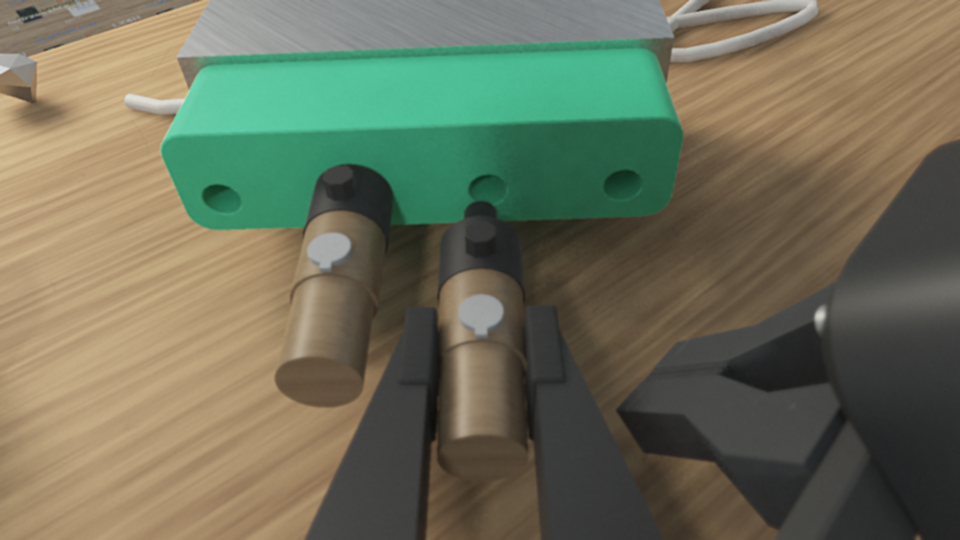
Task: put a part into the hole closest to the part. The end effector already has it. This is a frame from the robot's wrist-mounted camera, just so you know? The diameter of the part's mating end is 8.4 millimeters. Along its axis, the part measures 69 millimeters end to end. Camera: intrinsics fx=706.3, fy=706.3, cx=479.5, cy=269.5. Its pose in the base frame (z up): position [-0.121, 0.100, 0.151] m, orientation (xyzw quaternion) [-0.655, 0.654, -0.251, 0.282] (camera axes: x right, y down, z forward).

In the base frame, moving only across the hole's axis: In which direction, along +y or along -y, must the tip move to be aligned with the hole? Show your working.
Move right ≈ 1.9 mm, along [0.02, -1.00, -0.03]
Move farther from the camera ≈ -6.1 mm, along [0.00, 0.03, -1.00]
y: 1.9 × -1.0 + -6.1 × 0.03 = -2.1 mm
Answer: -y
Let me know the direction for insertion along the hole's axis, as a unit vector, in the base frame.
[1.00, 0.02, 0.00]
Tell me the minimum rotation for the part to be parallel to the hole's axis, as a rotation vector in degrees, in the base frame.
[0, 0, 0]
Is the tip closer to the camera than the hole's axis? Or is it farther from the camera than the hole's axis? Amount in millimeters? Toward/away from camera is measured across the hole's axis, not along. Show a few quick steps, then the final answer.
Tip at [480, 212], hole at [487, 190]
Gap along the axis ≈ 1.3 mm
Pushed straight in, it lands at [480, 209]
Its miss has a component of 18.8 px farther from the camera
Scale that way ≈ 3.07 px/mm
Offset = 18.8 / 3.07 = 6.1 mm
Answer: 6.1 mm farther
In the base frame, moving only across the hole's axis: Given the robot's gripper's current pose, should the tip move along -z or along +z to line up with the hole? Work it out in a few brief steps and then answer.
Move right ≈ 1.9 mm, along [0.02, -1.00, -0.03]
Move farther from the camera ≈ -6.1 mm, along [0.00, 0.03, -1.00]
z: 1.9 × -0.03 + -6.1 × -1.0 = 6.0 mm
Answer: +z
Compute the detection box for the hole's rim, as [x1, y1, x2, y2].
[468, 175, 506, 205]
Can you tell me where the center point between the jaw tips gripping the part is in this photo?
[481, 336]
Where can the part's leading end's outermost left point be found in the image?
[464, 213]
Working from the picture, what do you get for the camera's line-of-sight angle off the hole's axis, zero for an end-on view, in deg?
39
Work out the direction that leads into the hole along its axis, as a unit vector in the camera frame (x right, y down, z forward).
[0.00, -0.72, 0.70]
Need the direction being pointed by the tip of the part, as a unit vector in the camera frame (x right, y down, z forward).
[0.00, -0.72, 0.70]
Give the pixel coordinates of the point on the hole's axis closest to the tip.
[487, 193]
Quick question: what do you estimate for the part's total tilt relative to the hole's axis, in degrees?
0
